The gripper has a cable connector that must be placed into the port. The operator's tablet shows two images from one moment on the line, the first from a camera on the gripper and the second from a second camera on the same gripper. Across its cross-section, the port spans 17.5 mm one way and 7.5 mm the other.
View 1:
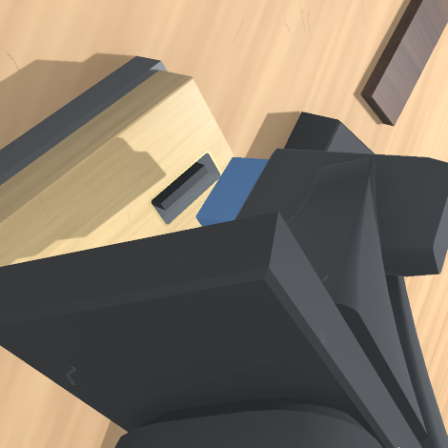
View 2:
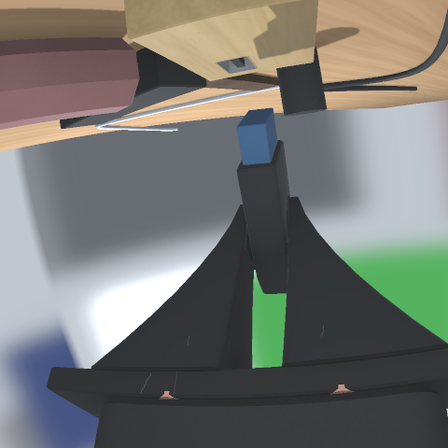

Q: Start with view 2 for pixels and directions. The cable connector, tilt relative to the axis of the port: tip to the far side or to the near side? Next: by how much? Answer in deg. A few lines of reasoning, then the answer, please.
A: If it were straight, the cable connector would be seen about 86° from end-on
It's seen about 103° from end-on
Its back end leans 103 - 86 = 17° to the far side, so its tip points to the near side
Answer: 17 degrees to the near side

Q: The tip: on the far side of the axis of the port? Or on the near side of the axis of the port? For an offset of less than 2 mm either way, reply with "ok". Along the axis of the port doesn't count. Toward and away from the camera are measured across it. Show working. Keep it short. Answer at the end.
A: View 2: tip at (256, 116), port at (237, 65)
View 1: tip at (221, 196), port at (187, 188)
Let g be the gap along the axis, d the offset away from view 2's camera, and s the offset to the right in view 2
s ≈ 2.5 mm
In view 2 it looks 13.6 mm out along the axis: 0.98 g + 0.2 d = 13.6
In view 1 it looks -0.8 mm across the axis (down is positive): -0.78 d - 0.63 s = -0.8
Solving: g = 14.1 mm, d = -1.0 mm
Answer: ok

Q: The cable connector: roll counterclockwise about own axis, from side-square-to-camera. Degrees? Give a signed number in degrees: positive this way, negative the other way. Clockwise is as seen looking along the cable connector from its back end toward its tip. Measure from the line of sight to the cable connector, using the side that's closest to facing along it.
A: 11

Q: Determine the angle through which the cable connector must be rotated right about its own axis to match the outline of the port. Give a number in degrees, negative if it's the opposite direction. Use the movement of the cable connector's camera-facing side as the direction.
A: 4

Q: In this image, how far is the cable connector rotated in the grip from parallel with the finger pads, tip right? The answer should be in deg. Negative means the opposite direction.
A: 4
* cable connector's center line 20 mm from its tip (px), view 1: (306, 204)
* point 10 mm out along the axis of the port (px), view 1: (215, 198)
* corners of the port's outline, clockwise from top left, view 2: (215, 62), (246, 56), (256, 68), (230, 73)
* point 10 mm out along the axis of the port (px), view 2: (243, 102)
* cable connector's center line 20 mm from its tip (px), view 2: (266, 187)
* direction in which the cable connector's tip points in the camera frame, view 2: [-0.11, -0.86, -0.50]
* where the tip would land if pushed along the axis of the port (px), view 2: (247, 63)
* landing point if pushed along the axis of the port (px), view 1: (180, 181)

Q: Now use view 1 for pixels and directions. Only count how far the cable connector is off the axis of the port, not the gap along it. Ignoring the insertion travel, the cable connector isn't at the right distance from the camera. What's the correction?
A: Move it farther from the camera.
